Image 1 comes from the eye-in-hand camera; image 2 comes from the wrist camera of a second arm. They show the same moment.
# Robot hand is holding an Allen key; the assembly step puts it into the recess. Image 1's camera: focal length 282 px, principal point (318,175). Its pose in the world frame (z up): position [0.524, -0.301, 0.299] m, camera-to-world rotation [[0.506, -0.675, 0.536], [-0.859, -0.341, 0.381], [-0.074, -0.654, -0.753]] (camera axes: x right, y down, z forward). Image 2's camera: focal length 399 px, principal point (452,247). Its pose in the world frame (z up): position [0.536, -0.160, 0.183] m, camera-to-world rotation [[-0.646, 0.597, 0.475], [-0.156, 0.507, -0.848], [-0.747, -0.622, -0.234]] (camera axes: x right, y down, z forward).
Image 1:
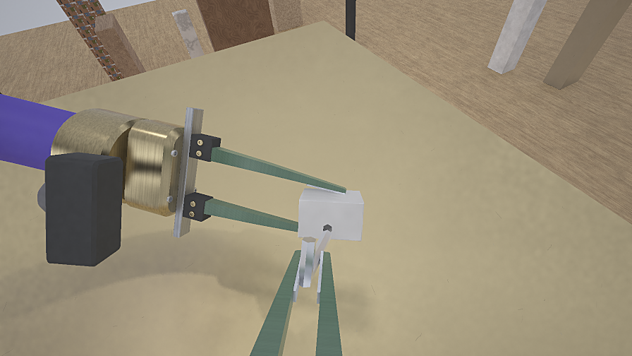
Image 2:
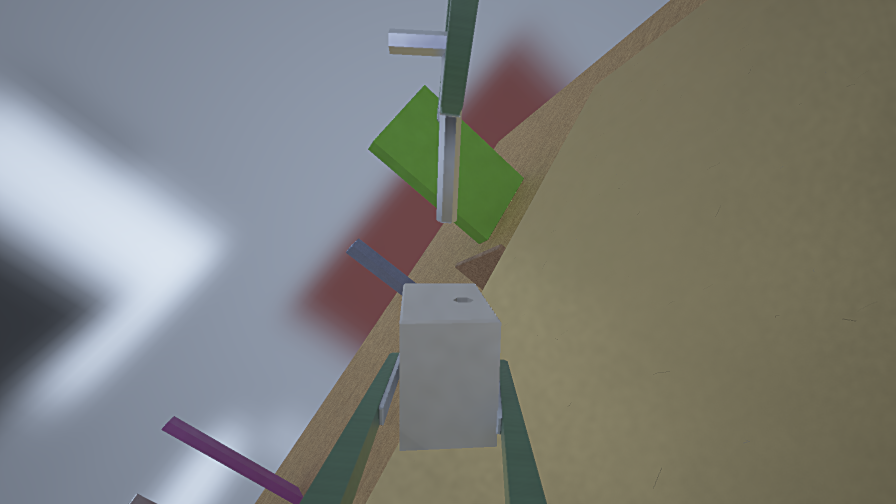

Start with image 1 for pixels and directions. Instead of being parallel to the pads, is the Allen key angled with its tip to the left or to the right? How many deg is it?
right, 9°
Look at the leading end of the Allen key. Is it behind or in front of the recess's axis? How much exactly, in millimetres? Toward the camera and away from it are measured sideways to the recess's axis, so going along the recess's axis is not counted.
in front, 5.2 mm
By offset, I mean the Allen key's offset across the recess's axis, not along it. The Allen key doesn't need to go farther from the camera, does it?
Yes, it does.
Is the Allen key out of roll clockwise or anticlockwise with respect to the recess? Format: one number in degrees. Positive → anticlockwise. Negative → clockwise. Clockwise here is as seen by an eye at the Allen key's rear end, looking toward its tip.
-4
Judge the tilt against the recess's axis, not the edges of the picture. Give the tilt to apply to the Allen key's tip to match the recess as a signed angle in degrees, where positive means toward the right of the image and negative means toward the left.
-9°
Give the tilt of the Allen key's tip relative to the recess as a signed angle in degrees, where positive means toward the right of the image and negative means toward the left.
+9°
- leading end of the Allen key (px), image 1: (327,234)
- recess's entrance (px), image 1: (327,228)
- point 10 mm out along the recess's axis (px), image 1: (327,234)
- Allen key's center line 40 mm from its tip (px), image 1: (308,271)
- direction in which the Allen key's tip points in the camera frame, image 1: [0.22, -0.17, 0.96]
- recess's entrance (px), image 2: (463,300)
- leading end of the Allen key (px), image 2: (446,221)
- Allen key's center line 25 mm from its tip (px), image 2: (450,127)
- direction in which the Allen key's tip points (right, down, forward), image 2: [-0.04, 0.95, 0.30]
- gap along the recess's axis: 22.6 mm
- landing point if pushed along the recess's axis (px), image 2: (445,300)
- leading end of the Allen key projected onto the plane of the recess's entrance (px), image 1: (328,220)
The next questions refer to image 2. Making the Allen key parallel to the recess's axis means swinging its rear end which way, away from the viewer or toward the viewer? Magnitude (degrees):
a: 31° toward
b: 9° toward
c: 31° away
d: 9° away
d
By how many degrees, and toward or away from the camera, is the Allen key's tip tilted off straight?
9 degrees, away from the camera.
